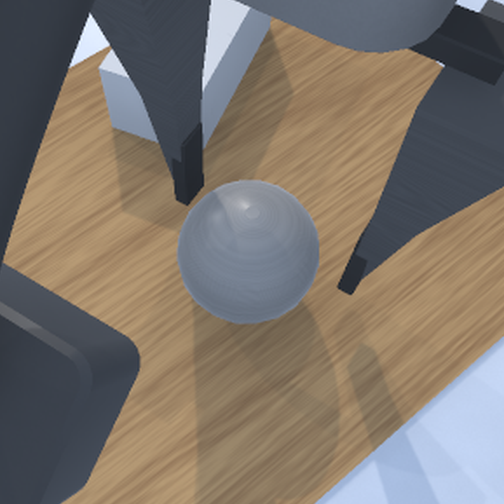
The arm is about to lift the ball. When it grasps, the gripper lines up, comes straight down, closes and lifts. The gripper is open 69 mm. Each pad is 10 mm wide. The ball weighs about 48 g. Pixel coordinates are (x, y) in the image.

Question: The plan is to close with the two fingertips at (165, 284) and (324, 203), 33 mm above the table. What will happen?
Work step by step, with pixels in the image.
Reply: Way in: clear.
The fingers overlap it by 21 mm from their tips.
Width at the pads: 51 mm
Once gripped, the pads press on it about 10° from head-on.
Weight: about 48 g
Center of mass: (247, 253), 1 mm horizontally from the middle of where it's gripped
The pads can hold that.
Answer: It's held firmly, and lifts cleanly.
